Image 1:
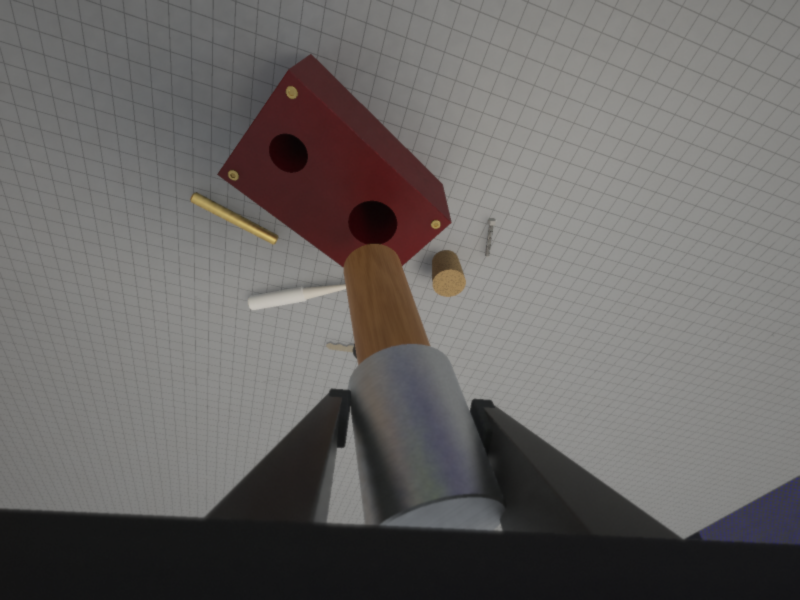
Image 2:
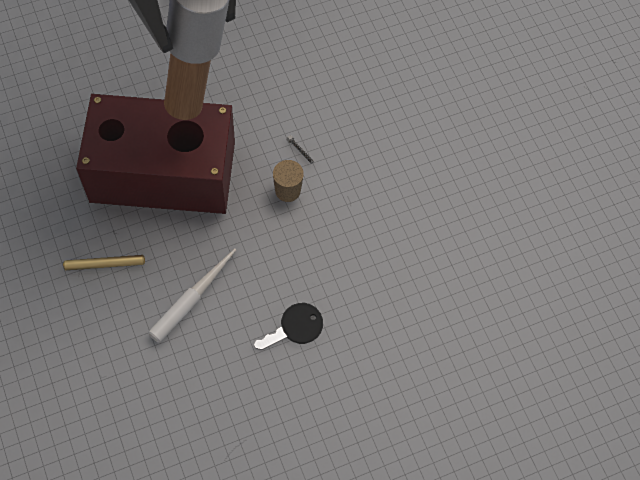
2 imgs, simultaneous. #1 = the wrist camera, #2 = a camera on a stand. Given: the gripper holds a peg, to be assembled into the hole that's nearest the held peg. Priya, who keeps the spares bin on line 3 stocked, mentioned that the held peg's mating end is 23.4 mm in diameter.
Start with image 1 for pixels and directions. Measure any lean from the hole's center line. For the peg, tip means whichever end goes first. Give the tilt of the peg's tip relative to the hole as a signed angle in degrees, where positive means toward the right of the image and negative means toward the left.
-11.4°

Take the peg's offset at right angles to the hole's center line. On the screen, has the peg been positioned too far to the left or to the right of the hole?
It has been positioned too far to the right.

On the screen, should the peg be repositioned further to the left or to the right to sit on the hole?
It should be repositioned further to the left.
